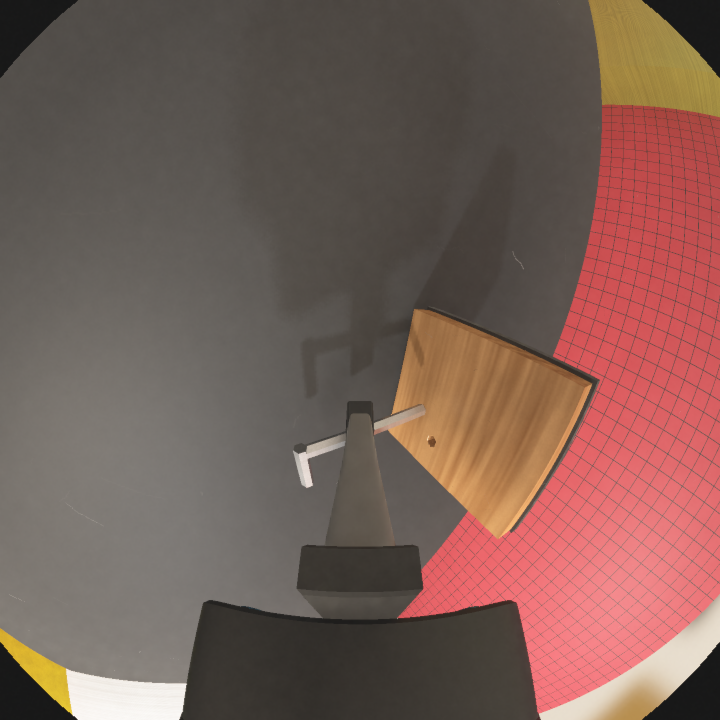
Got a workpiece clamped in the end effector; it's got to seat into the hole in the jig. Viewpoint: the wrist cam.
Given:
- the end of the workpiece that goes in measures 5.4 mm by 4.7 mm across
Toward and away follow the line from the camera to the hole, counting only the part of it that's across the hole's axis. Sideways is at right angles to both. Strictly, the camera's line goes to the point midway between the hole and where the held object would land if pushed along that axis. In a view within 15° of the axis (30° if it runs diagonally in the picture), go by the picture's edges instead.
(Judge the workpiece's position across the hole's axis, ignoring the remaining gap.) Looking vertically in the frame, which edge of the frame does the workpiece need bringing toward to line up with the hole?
The bottom edge
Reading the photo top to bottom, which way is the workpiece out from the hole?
Toward the top
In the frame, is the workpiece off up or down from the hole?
up
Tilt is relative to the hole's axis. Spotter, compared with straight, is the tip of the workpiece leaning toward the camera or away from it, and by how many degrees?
Toward the camera, 8.6°
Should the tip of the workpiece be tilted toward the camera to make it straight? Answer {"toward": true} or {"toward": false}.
{"toward": false}
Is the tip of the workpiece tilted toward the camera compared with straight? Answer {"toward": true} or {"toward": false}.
{"toward": true}
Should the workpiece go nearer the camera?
No
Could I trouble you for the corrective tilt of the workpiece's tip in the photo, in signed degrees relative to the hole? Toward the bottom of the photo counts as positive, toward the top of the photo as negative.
+8.2°
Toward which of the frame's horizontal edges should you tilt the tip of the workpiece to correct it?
Toward the bottom edge
